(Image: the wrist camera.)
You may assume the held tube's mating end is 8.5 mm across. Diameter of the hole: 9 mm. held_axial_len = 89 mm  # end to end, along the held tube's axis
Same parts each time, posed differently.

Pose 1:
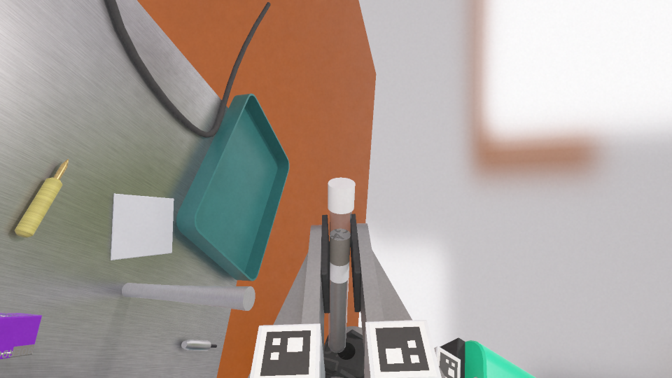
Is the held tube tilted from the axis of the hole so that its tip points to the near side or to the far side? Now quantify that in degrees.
near side, 10 degrees

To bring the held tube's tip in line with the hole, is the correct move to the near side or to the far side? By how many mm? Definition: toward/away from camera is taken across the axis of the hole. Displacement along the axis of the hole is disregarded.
near side, 0.5 mm

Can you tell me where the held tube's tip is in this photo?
(337, 346)

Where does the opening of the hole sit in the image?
(346, 350)

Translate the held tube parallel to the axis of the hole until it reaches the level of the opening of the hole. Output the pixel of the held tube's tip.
(337, 350)

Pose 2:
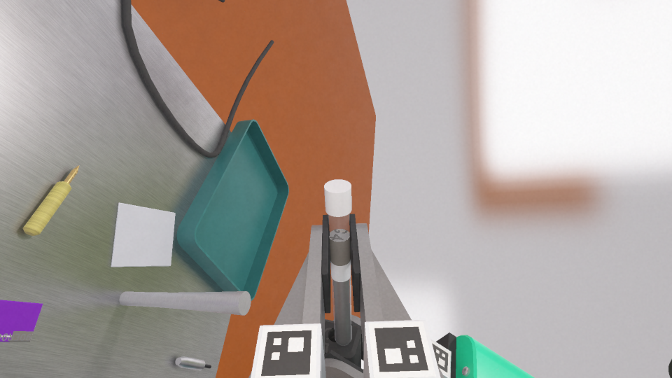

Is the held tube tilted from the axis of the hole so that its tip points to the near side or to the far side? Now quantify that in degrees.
0 degrees

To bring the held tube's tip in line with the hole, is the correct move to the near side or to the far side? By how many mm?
far side, 2.9 mm

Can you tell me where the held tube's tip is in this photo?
(343, 339)

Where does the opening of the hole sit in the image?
(336, 334)

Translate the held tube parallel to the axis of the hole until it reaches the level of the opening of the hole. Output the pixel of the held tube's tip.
(343, 339)

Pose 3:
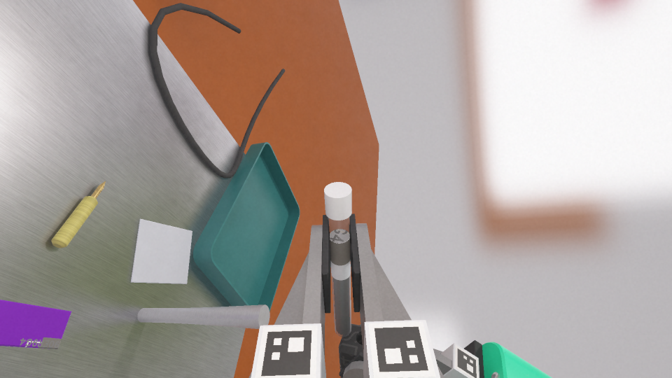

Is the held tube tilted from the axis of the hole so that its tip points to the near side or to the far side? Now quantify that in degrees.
far side, 10 degrees

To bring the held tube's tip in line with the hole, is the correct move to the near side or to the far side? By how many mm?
near side, 3.2 mm

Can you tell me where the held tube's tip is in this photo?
(343, 330)

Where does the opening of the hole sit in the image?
(364, 337)

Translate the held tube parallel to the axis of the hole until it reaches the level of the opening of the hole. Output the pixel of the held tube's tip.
(343, 333)

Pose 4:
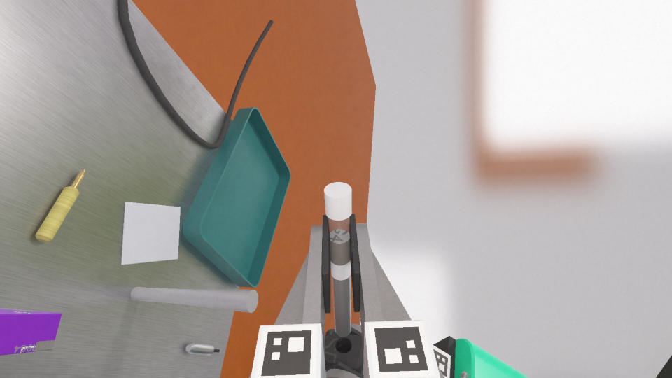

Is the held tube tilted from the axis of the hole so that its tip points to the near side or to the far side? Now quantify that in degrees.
0 degrees

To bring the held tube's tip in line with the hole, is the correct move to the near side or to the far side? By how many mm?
0.0 mm

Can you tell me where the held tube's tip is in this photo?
(343, 330)

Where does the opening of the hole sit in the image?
(343, 345)

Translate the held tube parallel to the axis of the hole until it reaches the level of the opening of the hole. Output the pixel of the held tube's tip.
(343, 345)

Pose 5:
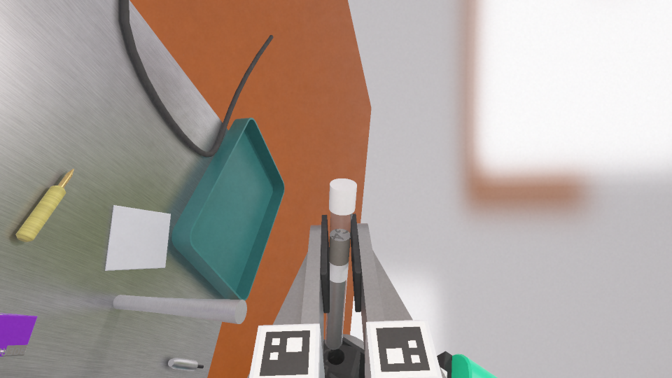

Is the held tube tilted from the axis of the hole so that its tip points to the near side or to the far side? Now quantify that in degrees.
near side, 4 degrees

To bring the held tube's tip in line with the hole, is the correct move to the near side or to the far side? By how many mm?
near side, 0.6 mm

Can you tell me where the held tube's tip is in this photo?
(333, 343)

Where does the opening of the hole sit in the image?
(335, 356)

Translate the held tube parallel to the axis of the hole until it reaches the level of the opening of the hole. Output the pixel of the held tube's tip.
(333, 355)

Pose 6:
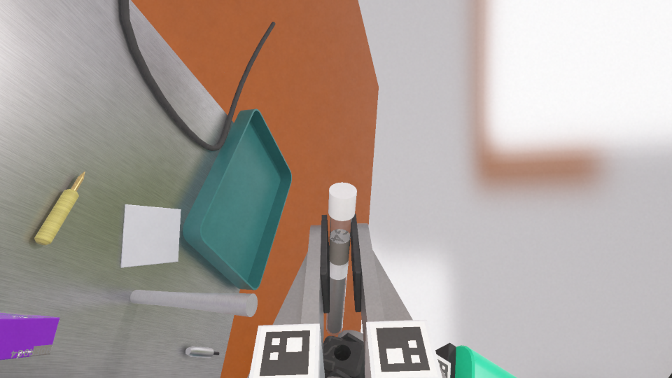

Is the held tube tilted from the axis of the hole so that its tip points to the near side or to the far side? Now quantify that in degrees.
far side, 1 degree

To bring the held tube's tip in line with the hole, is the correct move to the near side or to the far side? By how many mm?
near side, 4.4 mm

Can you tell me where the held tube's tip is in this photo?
(334, 328)

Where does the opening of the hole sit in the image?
(342, 352)

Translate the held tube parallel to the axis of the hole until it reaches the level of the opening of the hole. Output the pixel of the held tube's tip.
(335, 345)

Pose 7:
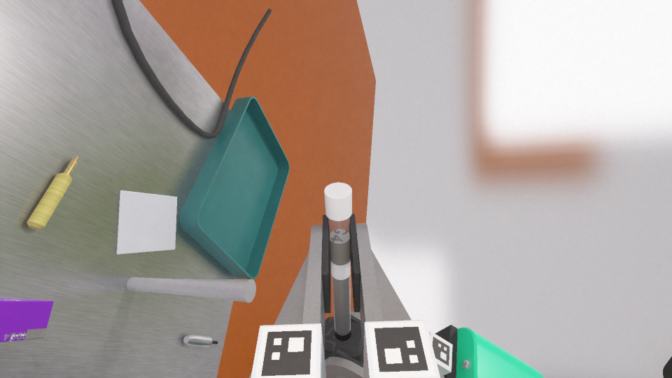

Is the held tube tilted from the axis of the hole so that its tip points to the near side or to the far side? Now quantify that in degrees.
0 degrees

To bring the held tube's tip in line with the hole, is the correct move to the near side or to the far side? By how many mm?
0.0 mm

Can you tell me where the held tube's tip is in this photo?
(342, 328)

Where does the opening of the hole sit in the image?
(342, 333)

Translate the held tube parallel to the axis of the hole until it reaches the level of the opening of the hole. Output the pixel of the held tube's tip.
(342, 333)

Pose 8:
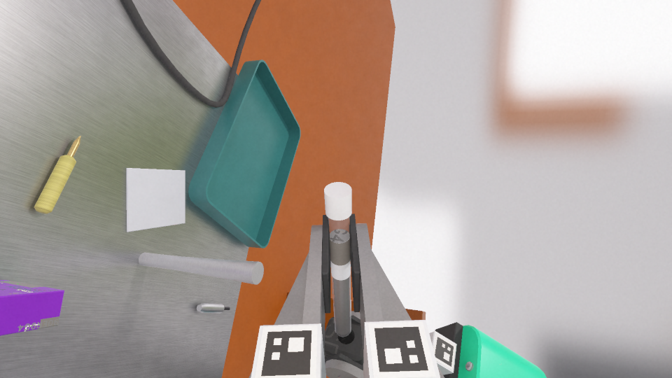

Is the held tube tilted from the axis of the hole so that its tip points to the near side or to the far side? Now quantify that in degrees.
near side, 8 degrees

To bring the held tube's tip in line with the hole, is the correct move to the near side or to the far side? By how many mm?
near side, 0.7 mm

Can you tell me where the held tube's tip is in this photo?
(343, 330)

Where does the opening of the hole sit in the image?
(346, 335)

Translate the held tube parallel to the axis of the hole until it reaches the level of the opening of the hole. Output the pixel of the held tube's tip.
(343, 334)
